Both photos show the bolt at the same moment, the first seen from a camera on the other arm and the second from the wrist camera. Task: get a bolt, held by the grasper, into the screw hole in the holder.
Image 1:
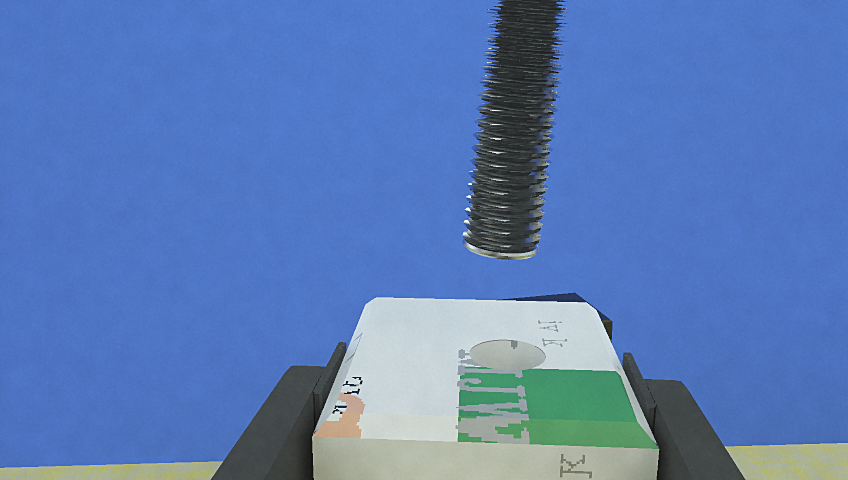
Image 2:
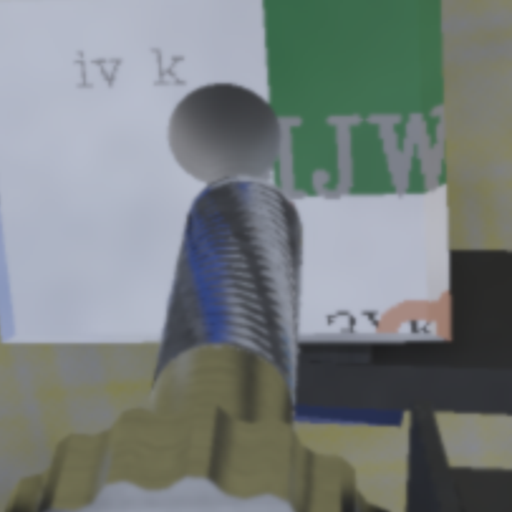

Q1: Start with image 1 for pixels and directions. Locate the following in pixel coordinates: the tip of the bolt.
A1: [500, 248]
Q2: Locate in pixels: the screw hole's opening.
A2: [507, 354]
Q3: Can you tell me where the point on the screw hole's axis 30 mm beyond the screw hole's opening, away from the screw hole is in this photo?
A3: [515, 132]
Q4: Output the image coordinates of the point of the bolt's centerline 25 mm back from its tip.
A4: [524, 44]
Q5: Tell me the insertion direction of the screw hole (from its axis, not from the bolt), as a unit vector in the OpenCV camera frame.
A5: [0.00, 0.97, 0.26]
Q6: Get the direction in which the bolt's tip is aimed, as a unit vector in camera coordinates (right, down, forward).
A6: [-0.09, 0.95, 0.29]
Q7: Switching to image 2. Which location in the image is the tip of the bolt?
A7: [244, 228]
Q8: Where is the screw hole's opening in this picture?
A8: [224, 135]
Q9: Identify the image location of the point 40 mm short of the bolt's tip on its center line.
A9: [214, 463]
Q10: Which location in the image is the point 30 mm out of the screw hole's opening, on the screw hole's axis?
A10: [192, 294]
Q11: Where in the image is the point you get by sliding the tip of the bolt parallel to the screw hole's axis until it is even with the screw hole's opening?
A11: [256, 150]
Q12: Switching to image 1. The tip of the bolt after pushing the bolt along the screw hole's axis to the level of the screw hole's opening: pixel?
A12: [496, 362]
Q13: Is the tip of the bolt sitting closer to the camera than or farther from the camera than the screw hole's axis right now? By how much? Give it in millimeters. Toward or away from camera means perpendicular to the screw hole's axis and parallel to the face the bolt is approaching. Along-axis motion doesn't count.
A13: Closer, 2.9 mm
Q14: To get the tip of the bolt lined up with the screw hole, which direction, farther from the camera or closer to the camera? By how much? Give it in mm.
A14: Farther, 2.9 mm
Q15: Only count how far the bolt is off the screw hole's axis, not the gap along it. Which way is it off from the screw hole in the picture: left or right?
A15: Left
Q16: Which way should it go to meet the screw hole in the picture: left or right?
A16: Right
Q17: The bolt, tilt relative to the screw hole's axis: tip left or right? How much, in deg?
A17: Left, 5 degrees
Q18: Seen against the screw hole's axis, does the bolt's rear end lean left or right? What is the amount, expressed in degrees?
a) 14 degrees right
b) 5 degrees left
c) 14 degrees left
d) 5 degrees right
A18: d
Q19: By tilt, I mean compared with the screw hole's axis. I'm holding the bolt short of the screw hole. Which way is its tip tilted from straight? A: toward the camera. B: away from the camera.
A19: B
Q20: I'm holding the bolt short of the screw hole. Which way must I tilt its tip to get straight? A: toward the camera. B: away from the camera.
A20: A
